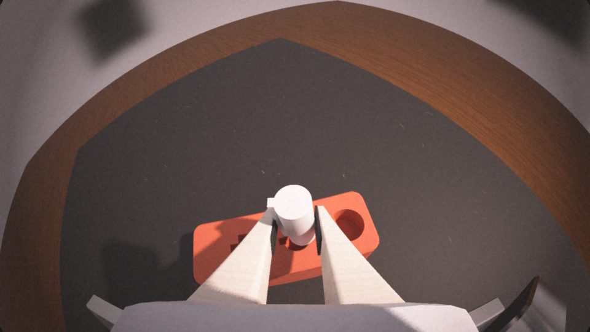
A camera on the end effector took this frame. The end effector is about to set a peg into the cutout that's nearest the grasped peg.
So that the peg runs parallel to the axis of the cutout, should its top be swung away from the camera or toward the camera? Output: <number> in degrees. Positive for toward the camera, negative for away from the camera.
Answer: -1

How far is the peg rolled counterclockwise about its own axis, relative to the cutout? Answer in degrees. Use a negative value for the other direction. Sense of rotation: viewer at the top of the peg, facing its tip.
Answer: -12

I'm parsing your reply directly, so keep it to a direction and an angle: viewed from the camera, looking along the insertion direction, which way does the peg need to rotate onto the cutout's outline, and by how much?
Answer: counterclockwise 12°
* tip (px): (302, 232)
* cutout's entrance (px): (296, 237)
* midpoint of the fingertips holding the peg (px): (296, 213)
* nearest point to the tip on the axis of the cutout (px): (294, 234)
